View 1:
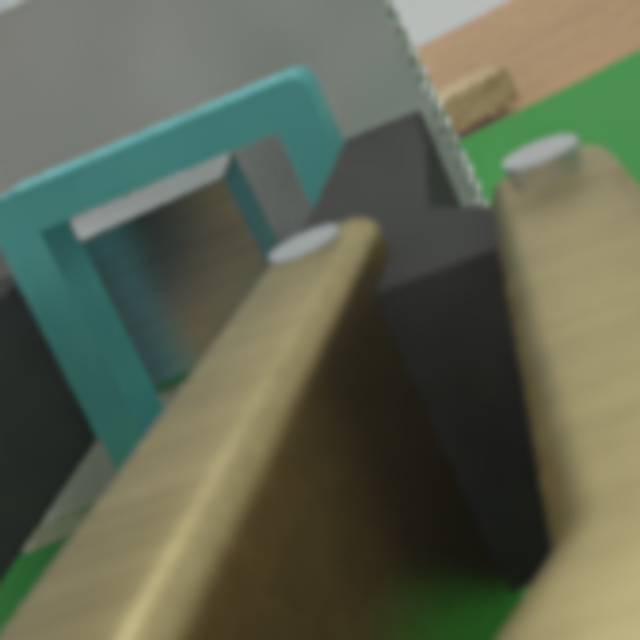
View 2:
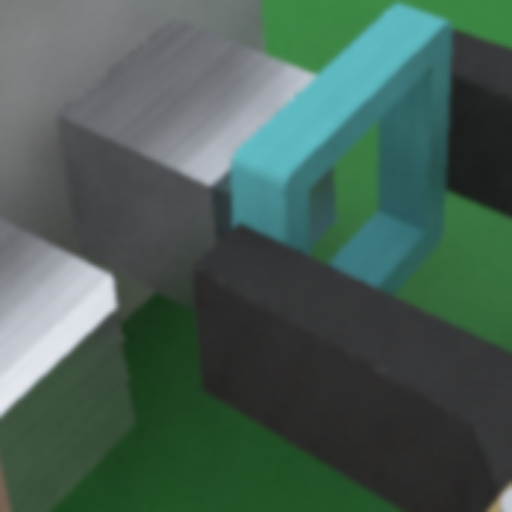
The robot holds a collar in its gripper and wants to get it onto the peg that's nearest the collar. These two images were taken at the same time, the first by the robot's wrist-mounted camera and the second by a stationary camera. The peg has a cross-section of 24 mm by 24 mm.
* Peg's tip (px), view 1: [185, 284]
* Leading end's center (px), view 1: [226, 273]
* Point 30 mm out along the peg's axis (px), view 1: [96, 407]
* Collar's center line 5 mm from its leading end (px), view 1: [217, 289]
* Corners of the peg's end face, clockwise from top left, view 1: [73, 243], [221, 176], [297, 325], [151, 386]
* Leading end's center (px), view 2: [320, 189]
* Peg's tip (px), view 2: [288, 208]
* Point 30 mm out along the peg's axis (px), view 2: [491, 302]
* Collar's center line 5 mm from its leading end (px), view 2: [353, 203]
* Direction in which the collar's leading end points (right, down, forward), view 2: [-0.83, -0.30, 0.47]
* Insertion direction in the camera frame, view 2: [-0.81, -0.31, 0.50]
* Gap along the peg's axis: 1.0 mm
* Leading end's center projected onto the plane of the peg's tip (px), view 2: [314, 187]
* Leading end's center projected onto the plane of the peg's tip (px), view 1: [228, 270]
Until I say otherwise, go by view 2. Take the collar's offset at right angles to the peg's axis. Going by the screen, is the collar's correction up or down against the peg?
The correction is down on the screen.
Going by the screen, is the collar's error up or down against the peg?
The error is up on the screen.
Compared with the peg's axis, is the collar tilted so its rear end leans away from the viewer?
Yes
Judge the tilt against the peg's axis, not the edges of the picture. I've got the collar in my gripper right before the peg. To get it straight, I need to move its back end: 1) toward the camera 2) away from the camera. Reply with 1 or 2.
1
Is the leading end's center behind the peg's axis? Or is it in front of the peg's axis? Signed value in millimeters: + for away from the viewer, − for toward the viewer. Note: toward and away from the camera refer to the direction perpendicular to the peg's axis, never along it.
4.0
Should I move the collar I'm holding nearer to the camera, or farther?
I should move it nearer.
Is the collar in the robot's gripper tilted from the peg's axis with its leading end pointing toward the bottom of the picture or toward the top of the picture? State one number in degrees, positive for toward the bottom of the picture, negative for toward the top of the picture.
1
